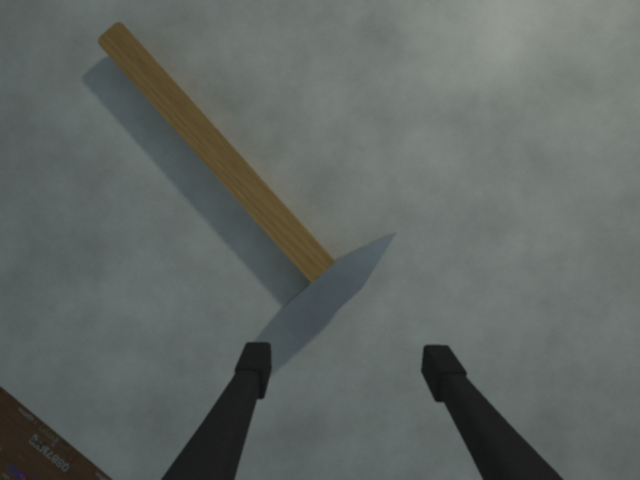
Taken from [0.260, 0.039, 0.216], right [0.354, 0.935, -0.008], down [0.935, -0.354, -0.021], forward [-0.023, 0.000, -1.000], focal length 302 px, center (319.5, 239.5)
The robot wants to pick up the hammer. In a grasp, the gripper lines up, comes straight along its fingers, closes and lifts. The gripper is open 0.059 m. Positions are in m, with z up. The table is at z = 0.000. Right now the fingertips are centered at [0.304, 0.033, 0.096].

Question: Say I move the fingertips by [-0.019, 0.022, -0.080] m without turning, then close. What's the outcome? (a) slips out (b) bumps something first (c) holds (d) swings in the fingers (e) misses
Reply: b

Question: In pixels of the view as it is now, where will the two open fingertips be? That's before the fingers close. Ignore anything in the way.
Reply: [312, 274] and [402, 275]

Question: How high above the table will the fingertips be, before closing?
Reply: 0.016 m
